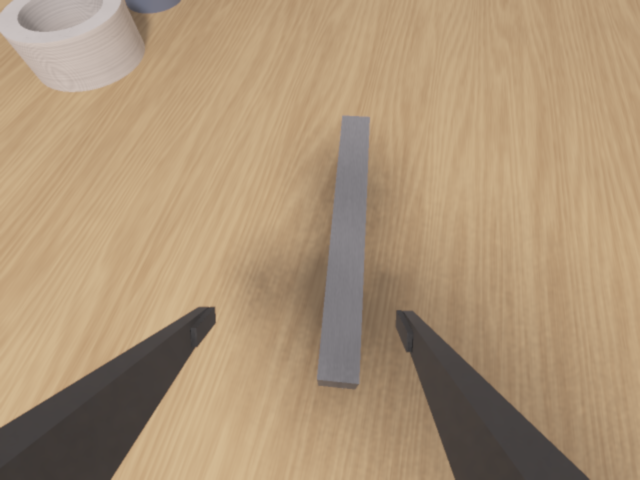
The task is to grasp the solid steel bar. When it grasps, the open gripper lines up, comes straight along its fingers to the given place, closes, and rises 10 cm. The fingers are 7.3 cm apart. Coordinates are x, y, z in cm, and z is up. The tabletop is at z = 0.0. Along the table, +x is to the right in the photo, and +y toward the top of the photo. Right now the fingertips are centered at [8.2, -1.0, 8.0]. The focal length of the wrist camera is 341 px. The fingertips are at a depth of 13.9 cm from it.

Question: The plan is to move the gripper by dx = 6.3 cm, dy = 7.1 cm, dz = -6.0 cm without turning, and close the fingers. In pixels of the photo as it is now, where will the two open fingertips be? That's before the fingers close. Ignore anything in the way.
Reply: [353, 235] and [465, 237]

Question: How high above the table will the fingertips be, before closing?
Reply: 2.0 cm

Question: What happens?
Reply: A finger hits the solid steel bar on the way in.

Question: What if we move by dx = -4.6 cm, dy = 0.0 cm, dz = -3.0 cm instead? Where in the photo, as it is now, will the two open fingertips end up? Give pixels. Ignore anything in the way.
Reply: [141, 333] and [290, 336]

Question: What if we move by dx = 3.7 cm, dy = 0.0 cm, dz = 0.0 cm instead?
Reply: [305, 313] and [487, 317]

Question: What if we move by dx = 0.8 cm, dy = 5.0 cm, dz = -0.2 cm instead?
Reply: [249, 214] and [400, 216]

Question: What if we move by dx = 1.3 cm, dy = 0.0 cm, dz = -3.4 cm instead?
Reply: [262, 334] and [410, 337]

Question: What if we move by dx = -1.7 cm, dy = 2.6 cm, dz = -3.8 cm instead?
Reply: [213, 288] and [347, 291]

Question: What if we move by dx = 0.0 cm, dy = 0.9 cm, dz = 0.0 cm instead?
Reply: [219, 294] and [393, 297]

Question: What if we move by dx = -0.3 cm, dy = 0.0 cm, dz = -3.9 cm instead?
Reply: [231, 337] and [375, 340]

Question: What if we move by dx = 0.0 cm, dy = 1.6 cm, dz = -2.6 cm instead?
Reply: [235, 298] and [383, 301]
